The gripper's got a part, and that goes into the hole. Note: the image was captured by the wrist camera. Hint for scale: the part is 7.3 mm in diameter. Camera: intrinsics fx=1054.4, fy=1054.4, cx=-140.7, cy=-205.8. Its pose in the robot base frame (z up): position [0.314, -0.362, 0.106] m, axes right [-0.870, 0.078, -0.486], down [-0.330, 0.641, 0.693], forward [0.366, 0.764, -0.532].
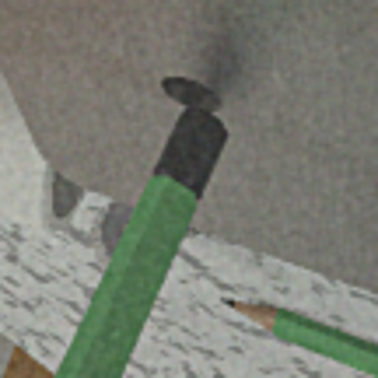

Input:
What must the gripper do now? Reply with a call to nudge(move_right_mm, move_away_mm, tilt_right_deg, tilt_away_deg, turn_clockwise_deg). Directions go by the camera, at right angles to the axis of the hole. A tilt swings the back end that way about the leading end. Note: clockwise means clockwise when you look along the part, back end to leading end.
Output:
nudge(-3.2, -0.4, 4, 1, 0)

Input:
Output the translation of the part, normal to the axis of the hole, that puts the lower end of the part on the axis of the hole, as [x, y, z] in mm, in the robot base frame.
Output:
[3.2, -0.3, 0.0]

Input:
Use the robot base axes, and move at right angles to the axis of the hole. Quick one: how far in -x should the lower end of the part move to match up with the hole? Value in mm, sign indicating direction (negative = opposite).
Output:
-3.2

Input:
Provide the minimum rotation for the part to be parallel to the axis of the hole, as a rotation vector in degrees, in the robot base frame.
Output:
[-1, -4, 0]

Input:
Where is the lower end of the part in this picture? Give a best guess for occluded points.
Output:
(206, 119)

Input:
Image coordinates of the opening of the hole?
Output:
(191, 94)

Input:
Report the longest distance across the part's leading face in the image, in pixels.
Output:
39 px

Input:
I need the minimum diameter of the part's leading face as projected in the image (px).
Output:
16 px

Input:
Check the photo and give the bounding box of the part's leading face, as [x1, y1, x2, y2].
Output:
[189, 108, 224, 131]

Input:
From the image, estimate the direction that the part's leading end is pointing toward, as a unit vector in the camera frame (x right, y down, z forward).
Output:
[0.55, -0.66, 0.52]

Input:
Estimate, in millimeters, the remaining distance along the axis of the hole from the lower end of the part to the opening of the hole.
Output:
2.5 mm

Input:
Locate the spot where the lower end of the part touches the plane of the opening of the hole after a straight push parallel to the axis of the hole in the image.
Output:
(212, 105)
